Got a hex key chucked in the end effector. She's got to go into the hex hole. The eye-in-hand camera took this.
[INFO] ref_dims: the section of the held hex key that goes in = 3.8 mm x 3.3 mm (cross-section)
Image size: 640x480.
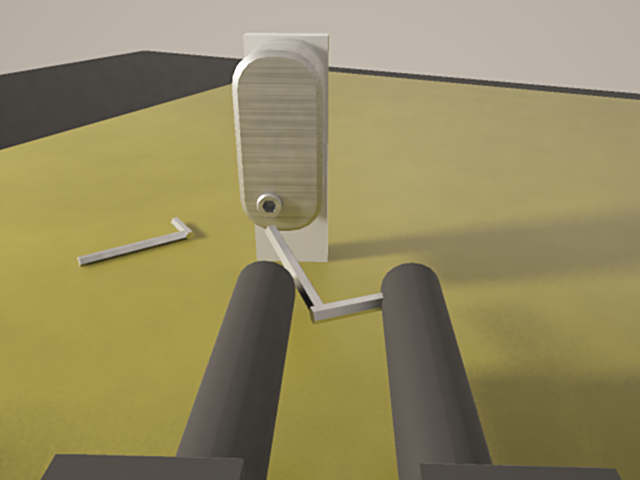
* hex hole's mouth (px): x=269, y=206
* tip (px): x=271, y=230
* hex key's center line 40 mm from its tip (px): x=317, y=309
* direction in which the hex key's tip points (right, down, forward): [-0.33, -0.45, 0.83]
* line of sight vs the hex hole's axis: 24°
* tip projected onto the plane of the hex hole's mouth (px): x=276, y=212
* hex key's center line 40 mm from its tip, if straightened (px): x=248, y=312
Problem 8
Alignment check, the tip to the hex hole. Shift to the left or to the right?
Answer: left
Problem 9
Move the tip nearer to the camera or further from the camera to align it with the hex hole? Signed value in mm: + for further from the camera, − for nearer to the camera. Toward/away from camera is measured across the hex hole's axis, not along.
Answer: -1.1
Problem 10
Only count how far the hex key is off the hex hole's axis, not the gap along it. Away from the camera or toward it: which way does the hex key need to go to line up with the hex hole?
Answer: toward
